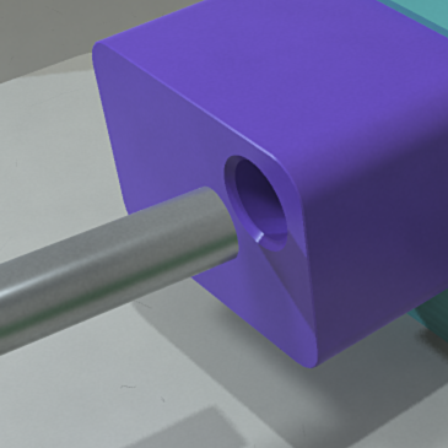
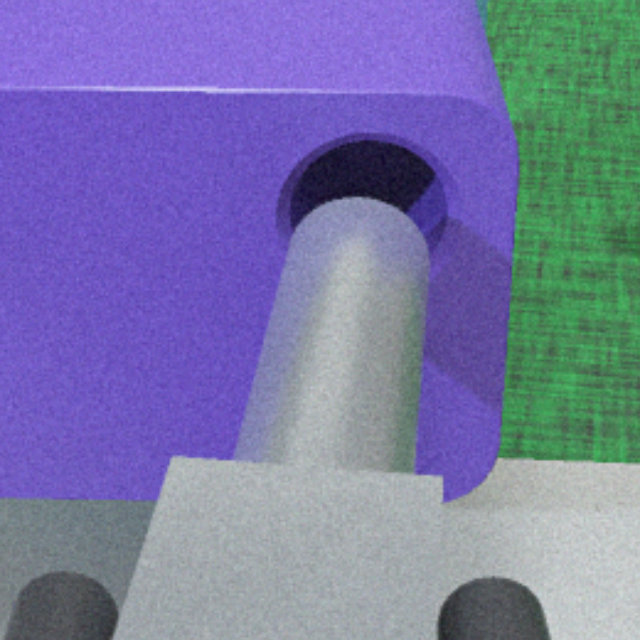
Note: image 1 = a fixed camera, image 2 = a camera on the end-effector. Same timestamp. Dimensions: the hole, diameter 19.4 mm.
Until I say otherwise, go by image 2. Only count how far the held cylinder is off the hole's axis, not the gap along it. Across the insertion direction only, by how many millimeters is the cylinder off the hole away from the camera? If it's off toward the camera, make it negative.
+1.3 mm
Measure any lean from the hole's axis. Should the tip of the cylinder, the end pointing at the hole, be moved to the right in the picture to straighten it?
No
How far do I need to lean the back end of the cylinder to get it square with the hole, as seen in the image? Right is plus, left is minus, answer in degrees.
6°
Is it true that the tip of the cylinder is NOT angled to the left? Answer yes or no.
yes
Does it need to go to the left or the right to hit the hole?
right
